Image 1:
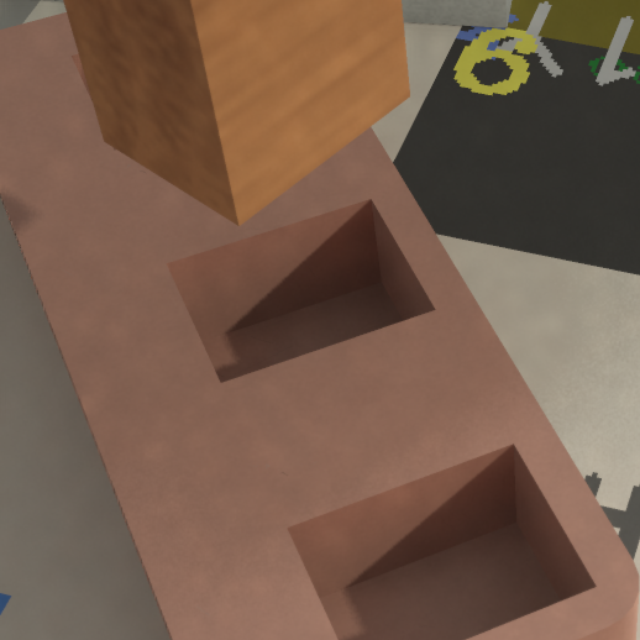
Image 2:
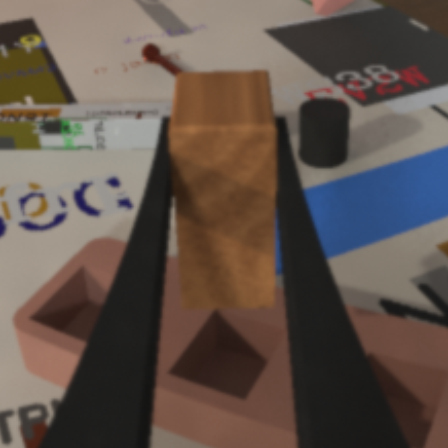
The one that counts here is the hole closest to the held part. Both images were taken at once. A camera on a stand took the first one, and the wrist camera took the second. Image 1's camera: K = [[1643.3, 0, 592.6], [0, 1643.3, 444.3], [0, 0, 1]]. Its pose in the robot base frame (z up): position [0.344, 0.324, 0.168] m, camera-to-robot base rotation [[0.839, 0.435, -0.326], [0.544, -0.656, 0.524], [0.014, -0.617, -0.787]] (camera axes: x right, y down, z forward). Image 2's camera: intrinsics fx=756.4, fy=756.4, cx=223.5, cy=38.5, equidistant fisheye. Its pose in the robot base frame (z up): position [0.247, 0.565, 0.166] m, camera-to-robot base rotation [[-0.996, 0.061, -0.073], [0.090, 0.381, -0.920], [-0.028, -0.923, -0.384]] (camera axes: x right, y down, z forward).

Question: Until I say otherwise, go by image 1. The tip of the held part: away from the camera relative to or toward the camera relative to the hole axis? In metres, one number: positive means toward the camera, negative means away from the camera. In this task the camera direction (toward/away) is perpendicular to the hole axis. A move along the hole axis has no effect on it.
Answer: 0.0003
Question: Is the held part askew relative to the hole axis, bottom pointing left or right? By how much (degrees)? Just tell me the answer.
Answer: 0 degrees
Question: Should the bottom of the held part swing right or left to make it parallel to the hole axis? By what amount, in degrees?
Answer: 0 degrees
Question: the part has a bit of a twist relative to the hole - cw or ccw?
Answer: ccw
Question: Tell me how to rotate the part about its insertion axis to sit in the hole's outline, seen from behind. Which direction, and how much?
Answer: Clockwise, 26 degrees
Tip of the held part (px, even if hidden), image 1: (260, 125)
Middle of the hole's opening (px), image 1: (299, 286)
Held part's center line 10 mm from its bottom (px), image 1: (247, 53)
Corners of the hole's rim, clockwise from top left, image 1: (166, 263), (371, 198), (435, 309), (220, 383)
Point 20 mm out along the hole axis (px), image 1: (277, 166)
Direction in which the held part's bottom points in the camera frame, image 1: [-0.01, 0.62, 0.79]
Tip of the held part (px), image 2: (228, 274)
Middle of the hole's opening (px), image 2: (229, 351)
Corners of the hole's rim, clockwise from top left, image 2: (215, 308), (287, 329), (245, 400), (167, 373)
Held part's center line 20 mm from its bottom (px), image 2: (226, 207)
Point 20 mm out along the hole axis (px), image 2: (227, 296)
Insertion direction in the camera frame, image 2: [0.03, 0.92, 0.38]
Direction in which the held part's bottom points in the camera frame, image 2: [0.03, 0.92, 0.38]
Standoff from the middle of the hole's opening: 0.0266 m
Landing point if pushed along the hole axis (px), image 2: (230, 349)
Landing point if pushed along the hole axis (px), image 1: (291, 289)
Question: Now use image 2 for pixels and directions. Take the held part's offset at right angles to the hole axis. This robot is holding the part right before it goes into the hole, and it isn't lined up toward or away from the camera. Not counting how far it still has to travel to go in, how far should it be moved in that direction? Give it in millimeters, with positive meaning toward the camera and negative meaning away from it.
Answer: +1.0 mm
